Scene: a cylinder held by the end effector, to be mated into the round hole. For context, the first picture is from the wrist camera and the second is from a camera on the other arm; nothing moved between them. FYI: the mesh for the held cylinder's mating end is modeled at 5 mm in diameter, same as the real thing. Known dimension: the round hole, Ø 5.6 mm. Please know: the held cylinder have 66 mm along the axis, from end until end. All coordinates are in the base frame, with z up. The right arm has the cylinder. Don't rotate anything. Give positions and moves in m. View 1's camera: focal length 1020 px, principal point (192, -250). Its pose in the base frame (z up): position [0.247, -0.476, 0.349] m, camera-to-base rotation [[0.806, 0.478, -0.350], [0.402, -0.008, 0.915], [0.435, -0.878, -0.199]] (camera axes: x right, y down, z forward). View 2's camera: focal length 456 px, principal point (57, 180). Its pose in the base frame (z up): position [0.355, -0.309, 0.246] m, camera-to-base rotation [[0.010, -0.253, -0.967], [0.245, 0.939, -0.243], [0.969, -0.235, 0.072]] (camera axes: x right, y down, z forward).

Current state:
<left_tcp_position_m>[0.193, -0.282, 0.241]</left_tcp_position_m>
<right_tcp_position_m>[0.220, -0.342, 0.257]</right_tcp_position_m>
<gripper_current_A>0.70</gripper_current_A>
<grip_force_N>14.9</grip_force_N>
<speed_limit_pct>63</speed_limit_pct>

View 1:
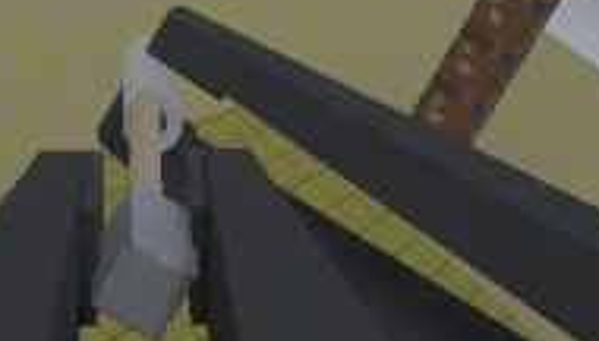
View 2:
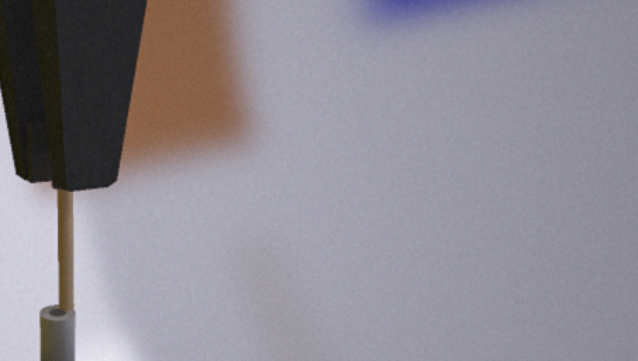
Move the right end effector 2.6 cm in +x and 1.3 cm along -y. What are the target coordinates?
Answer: [0.246, -0.355, 0.257]
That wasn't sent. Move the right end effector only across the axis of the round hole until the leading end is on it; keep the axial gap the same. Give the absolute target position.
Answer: [0.223, -0.341, 0.254]
